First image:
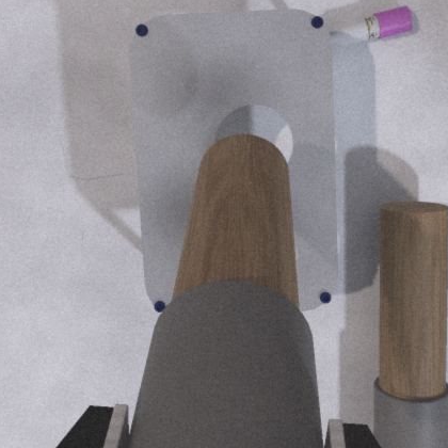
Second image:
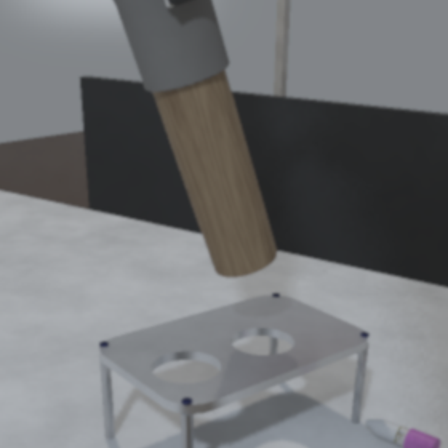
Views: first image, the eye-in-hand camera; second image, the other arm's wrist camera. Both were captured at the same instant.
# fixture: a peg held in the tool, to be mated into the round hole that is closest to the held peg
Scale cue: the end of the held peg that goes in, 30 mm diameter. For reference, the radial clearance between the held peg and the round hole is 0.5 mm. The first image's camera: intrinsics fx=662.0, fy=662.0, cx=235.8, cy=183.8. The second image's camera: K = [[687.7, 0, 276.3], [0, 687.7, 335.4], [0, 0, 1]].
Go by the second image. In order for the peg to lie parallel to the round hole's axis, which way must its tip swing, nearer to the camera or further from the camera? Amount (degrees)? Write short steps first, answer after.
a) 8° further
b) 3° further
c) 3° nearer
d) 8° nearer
If it were straight, the peg would be seen about 72° from end-on
It's seen about 64° from end-on
Its back end leans 72 - 64 = 8° nearer to the camera, so its tip points further from the camera
Answer: d
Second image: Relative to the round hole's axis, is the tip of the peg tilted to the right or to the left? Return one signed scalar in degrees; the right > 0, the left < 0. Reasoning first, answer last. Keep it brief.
Tip at (245, 260)
50 mm back along its center line: (213, 157)
If it were straight, that would be at (248, 149)
The difference has a component of 34.4 px to the left
At about 2.35 px/mm, that's 34.4 / 2.35 = 14.6 mm
Its back end leans asin(14.6 / 50) = 17° that way, so its tip points to the right
Answer: +17
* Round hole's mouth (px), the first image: (254, 144)
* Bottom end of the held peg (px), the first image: (243, 176)
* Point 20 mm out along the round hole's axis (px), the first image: (257, 148)
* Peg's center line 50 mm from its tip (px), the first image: (238, 259)
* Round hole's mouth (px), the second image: (262, 341)
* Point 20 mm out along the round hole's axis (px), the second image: (264, 302)
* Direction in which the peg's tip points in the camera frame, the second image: [0.25, 0.80, 0.54]
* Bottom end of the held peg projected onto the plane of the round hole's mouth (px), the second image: (243, 340)
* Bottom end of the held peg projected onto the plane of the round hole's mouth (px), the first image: (240, 163)
